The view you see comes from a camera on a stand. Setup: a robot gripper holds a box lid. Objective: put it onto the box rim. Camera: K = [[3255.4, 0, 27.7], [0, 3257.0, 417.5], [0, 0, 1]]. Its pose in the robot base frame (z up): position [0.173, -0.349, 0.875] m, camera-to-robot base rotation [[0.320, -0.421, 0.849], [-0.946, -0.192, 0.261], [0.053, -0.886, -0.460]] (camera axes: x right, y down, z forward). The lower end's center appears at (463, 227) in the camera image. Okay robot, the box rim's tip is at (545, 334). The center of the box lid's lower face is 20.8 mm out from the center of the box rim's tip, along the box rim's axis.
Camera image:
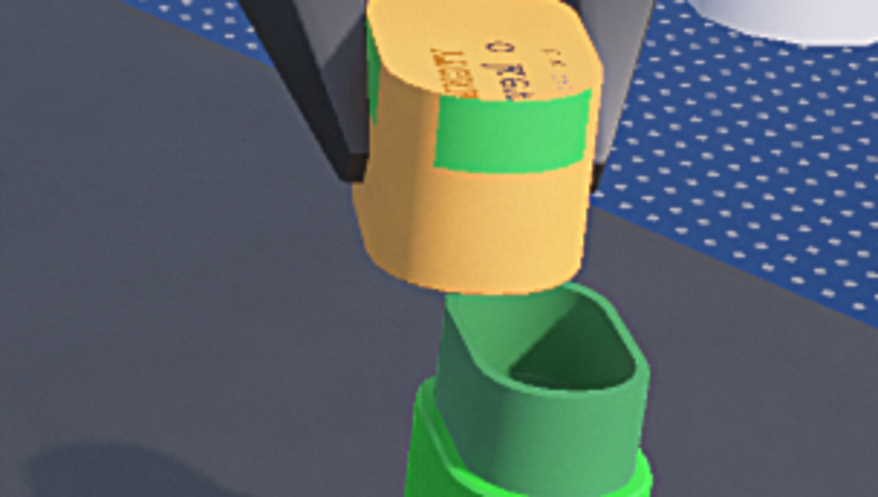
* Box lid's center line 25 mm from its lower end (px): (479, 64)
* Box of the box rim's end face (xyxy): [446, 274, 648, 399]
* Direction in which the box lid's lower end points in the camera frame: [-0.03, 0.89, 0.46]
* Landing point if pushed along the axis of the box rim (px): (447, 356)

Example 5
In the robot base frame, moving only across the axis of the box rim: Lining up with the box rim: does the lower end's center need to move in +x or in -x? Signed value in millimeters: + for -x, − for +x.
-13.7

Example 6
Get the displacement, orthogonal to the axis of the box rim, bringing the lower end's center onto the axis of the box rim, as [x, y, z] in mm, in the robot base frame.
[13.7, -12.1, 0.0]

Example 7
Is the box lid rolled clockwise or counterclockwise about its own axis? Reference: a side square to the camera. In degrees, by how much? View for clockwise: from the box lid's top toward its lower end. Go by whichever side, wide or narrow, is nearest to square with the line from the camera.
Counterclockwise, 10.1 deg

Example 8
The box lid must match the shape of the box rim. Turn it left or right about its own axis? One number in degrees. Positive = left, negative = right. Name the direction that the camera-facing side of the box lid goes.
-5.1

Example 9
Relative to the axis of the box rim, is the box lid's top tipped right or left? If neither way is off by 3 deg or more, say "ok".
ok

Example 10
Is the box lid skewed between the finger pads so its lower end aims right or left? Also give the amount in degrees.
Right, 1.4 deg

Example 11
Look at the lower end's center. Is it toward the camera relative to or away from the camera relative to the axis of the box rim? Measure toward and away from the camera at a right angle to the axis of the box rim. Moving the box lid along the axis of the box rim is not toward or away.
Toward

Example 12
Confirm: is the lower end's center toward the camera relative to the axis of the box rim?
Yes

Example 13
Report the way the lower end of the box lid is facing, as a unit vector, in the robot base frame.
[0.01, -0.02, -1.00]
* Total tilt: 1.4 deg
